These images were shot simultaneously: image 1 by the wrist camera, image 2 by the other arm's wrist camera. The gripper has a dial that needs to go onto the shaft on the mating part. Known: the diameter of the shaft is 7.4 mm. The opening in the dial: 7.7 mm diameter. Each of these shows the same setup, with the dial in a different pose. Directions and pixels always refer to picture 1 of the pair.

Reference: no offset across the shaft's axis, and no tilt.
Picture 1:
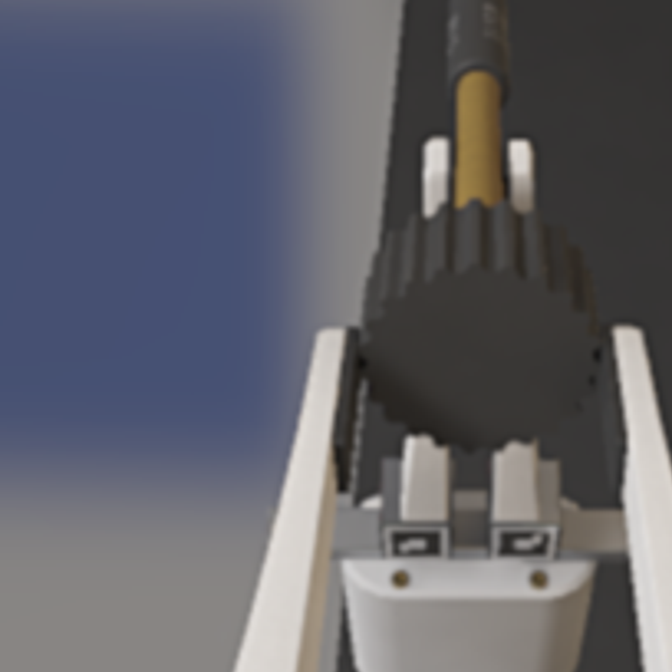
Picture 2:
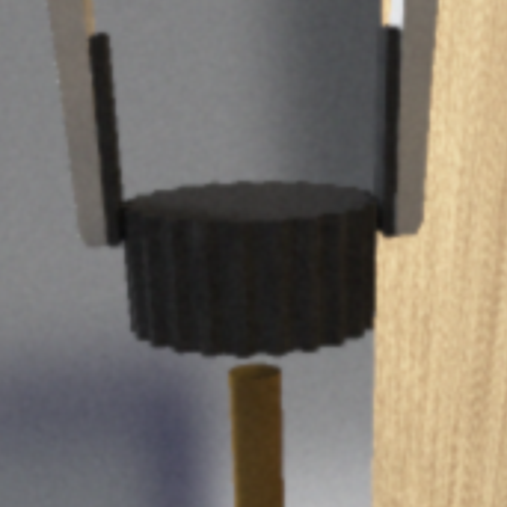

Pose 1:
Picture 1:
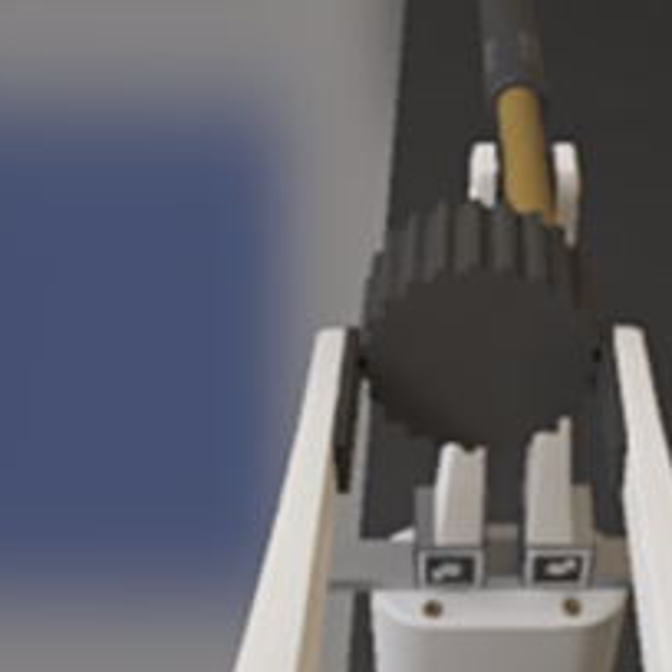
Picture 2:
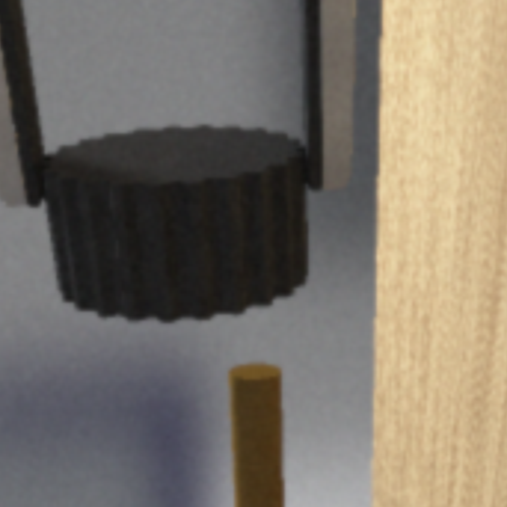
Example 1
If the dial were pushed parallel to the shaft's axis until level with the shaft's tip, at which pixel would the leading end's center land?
(477, 252)

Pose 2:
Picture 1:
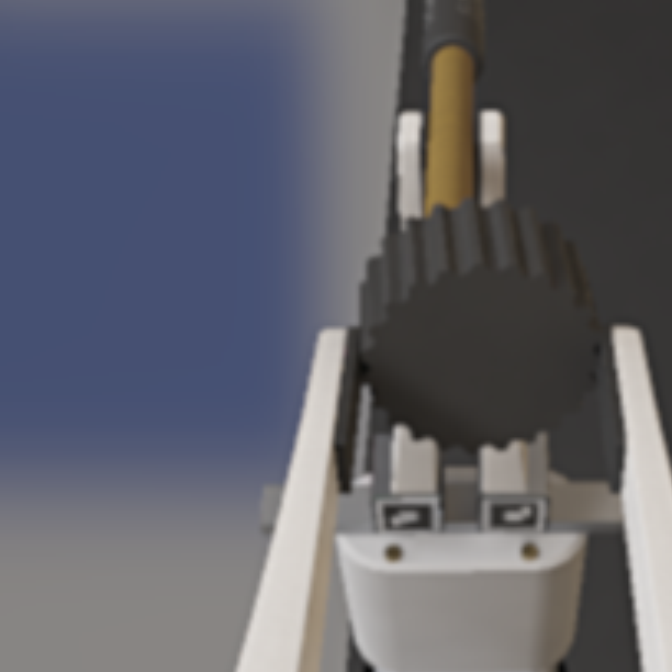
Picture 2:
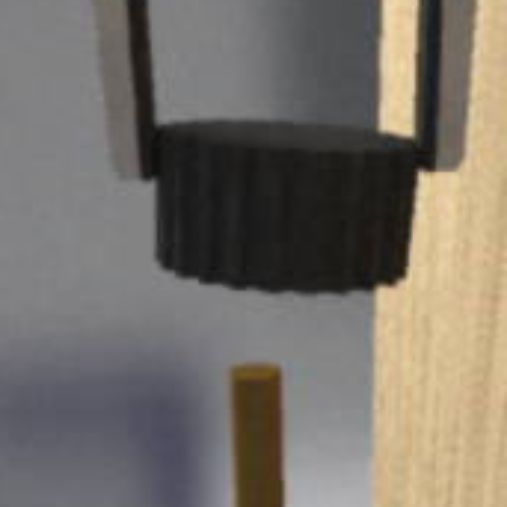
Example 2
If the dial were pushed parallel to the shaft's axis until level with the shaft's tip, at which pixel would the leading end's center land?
(474, 240)

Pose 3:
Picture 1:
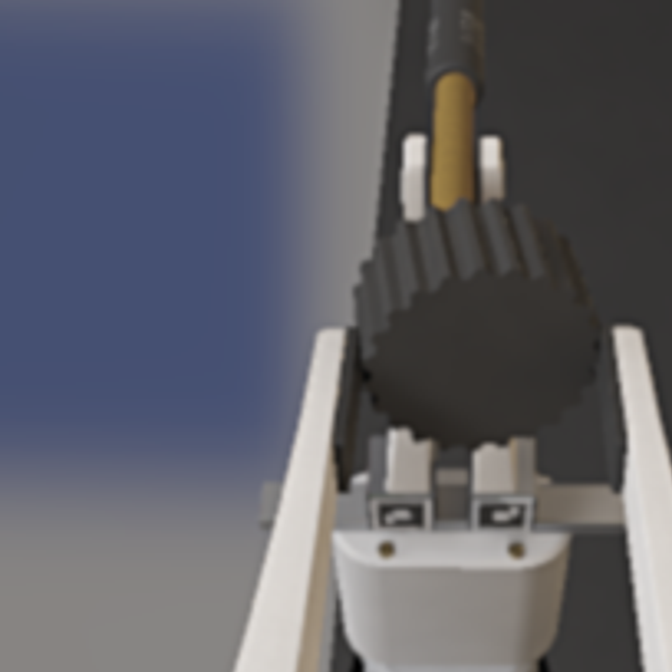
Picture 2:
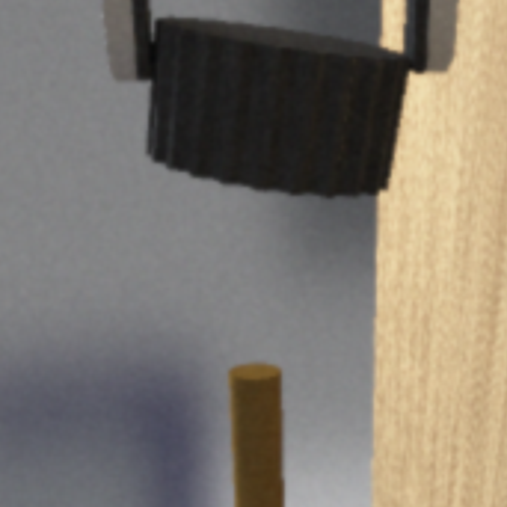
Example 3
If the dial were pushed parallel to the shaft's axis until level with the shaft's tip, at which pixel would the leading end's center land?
(468, 201)

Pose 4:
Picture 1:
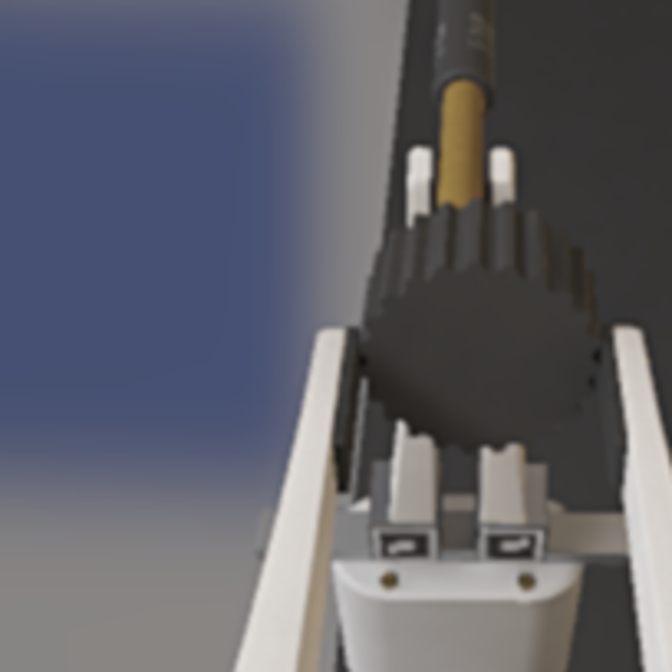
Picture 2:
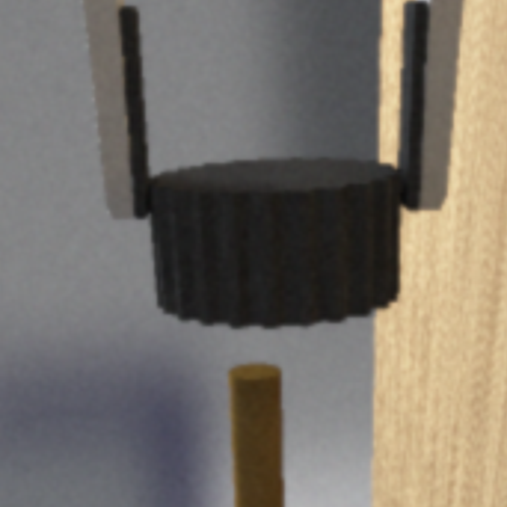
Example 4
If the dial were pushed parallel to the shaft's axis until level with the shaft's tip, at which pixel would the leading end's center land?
(481, 260)
